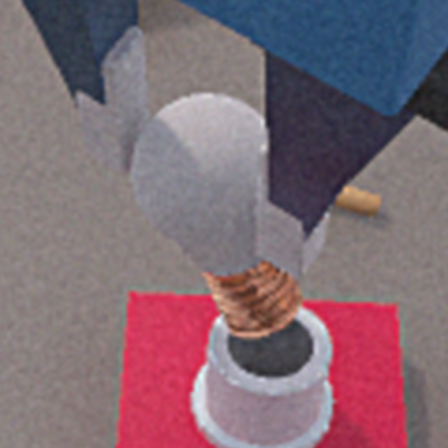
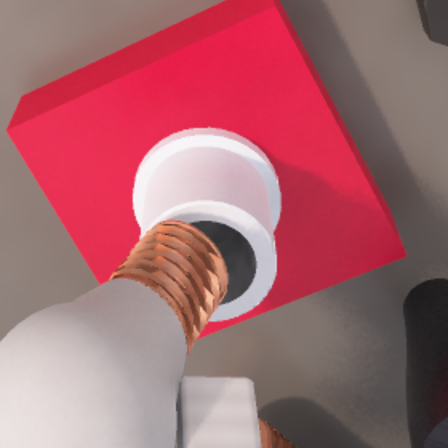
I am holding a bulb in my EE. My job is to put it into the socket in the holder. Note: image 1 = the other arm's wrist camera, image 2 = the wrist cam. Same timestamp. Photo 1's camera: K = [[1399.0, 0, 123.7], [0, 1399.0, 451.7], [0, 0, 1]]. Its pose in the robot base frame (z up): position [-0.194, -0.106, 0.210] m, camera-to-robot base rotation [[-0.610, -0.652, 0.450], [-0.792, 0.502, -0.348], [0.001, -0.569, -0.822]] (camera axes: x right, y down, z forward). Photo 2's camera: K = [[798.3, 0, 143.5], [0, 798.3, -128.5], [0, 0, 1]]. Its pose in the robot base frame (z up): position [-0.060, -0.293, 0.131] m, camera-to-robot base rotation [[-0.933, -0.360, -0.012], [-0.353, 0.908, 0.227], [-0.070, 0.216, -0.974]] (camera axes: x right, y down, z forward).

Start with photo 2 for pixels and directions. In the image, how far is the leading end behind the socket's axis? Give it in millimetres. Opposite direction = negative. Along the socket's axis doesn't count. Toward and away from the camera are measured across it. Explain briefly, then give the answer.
Photo 2: leading end at (186, 261), socket at (207, 264)
Photo 1: leading end at (264, 312), socket at (270, 344)
Let g be the gap along the axis, d the offset away from photo 2's camera, and s the offset to the right in photo 2
s ≈ -3.1 mm
In photo 2 it looks -0.2 mm out along the axis: 0.62 g + 0.78 d + 0.01 s = -0.2
In photo 1 it looks 5.1 mm out along the axis: 0.64 g - 0.72 d - 0.29 s = 5.1
Solving: g = 3.3 mm, d = -2.9 mm
Final answer: -2.9

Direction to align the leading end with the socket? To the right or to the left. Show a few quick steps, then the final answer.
Leading end at (186, 261), socket at (207, 264)
Gap along the axis ≈ 3.4 mm
Pushed straight in, it lands at (186, 245)
Its miss has a component of 20.6 px to the left
Scale that way ≈ 6.72 px/mm
Offset = 20.6 / 6.72 = 3.1 mm
Final answer: Right

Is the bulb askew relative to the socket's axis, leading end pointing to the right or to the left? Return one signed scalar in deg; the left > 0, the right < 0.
-25

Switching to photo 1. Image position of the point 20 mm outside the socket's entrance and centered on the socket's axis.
(281, 263)

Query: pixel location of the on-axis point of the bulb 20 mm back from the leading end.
(225, 218)

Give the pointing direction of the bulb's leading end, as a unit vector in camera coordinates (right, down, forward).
[0.37, 0.69, 0.62]

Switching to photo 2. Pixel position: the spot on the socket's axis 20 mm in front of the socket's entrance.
(208, 375)

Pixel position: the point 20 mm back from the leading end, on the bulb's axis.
(114, 361)

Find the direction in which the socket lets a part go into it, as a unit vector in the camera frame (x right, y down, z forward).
[0.07, -0.22, 0.97]

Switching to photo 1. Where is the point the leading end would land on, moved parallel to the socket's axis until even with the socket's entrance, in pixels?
(262, 325)

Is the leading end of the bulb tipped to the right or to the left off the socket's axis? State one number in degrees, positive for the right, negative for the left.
23

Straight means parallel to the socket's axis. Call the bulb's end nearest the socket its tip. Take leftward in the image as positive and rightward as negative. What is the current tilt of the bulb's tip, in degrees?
-23°
